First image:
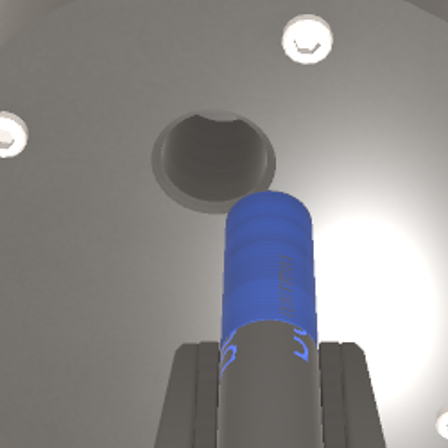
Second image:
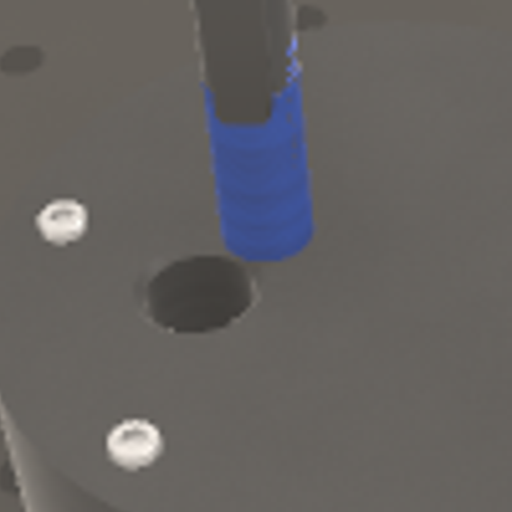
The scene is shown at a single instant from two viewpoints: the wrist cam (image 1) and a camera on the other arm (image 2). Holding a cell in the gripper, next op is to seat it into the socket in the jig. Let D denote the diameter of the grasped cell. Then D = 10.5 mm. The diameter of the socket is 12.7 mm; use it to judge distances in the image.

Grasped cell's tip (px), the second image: [268, 234]

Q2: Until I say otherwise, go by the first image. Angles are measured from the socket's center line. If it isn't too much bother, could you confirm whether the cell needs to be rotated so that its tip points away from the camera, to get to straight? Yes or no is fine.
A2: Yes

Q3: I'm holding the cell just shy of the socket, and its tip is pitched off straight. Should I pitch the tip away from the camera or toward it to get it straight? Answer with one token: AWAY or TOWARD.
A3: AWAY
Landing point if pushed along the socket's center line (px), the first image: [269, 215]
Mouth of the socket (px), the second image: [198, 287]
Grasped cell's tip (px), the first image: [268, 223]

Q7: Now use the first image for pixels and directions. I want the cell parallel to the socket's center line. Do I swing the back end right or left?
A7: Left
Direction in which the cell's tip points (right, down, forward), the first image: [0.02, -0.57, 0.82]
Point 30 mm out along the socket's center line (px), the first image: [196, 325]

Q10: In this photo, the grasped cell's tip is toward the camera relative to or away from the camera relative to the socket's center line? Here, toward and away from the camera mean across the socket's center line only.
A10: Away

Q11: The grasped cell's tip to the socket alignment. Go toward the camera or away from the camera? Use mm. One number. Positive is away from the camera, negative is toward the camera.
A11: -7.1
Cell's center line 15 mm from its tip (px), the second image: [256, 132]
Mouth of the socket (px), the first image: [213, 163]
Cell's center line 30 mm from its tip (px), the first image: [269, 400]
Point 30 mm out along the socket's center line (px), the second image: [160, 81]
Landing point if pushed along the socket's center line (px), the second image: [269, 245]
